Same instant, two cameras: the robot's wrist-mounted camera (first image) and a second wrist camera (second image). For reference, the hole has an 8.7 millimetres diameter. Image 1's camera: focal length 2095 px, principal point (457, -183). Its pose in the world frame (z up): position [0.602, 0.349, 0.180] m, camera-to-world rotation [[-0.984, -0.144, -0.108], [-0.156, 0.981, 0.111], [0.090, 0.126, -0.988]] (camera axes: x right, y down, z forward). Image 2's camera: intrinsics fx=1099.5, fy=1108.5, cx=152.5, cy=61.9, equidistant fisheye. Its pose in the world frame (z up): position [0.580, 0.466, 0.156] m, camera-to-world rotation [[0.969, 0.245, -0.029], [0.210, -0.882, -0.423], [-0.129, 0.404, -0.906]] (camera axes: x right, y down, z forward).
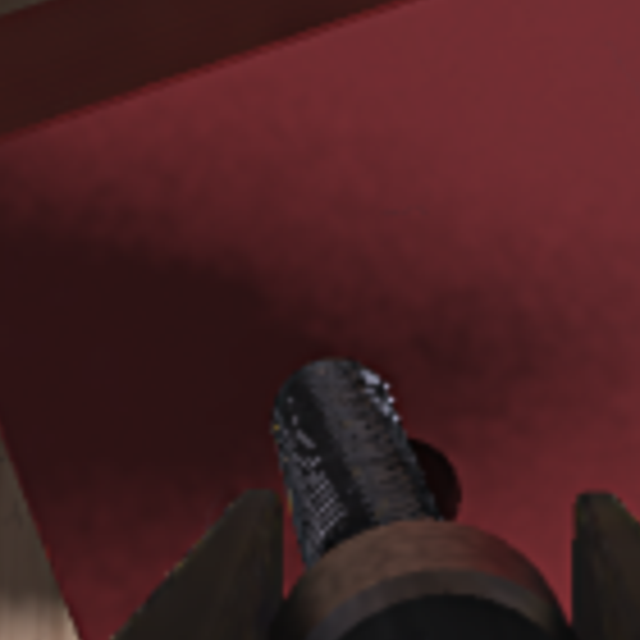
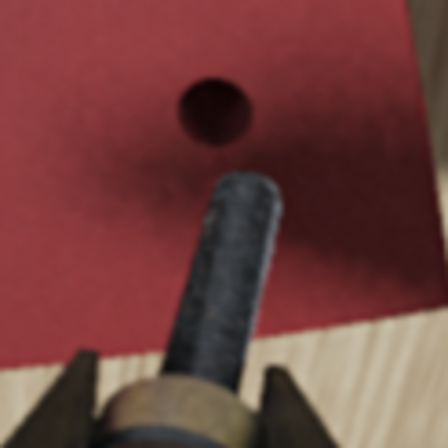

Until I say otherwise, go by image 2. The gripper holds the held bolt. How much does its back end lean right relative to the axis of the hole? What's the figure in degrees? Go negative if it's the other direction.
-5
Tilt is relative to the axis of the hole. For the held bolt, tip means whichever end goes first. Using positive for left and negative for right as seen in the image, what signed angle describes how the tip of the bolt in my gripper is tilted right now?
-5°
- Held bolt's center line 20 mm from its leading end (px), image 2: (216, 314)
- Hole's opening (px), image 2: (214, 112)
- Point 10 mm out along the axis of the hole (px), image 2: (207, 155)
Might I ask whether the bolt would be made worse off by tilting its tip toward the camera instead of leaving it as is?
Yes
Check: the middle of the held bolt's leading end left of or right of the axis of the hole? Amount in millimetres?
5 mm right
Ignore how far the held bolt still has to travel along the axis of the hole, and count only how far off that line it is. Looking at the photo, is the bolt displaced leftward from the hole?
No
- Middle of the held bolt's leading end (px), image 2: (246, 199)
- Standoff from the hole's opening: 5 mm
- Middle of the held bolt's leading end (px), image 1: (330, 415)
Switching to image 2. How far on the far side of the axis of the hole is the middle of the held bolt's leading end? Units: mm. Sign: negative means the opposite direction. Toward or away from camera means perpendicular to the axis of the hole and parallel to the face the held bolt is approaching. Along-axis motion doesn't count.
+8
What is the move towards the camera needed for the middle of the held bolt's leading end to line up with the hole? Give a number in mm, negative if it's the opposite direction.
+8
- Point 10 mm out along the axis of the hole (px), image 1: (407, 569)
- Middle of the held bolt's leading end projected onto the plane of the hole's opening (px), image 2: (248, 178)
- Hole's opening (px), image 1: (397, 498)
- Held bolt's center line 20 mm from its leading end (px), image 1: (370, 536)
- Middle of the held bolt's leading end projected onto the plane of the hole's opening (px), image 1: (328, 387)
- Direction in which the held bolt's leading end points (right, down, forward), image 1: [-0.17, -0.06, 0.98]
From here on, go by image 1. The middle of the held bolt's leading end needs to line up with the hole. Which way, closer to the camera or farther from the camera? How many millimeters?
8 mm farther
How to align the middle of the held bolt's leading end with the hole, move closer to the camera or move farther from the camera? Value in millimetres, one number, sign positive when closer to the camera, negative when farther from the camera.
-8
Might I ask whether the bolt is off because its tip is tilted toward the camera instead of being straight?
No
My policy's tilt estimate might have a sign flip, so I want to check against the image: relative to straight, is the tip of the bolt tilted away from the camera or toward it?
The tip is tilted away from the camera.
